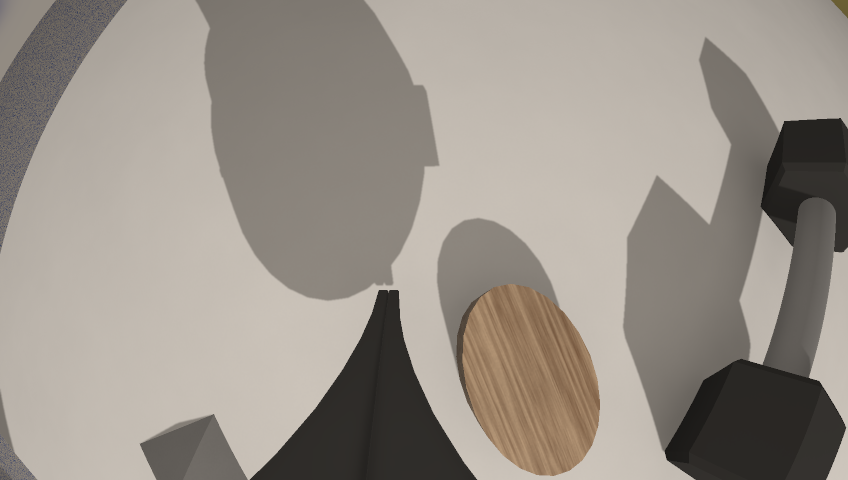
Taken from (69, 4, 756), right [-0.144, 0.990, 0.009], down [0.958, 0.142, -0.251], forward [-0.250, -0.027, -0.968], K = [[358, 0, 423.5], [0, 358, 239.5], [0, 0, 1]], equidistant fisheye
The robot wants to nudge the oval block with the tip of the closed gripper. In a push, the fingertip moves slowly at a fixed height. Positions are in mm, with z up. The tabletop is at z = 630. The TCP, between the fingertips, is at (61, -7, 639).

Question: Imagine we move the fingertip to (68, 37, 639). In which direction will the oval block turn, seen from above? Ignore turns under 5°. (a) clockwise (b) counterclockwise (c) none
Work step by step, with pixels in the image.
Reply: The push goes from (389, 300) to (518, 338).
In the image, it goes mostly right.
The center of mass is at (527, 381).
The push's line passes above the center of mass.
Pushing right, above the center of mass, turns it clockwise.
Answer: a
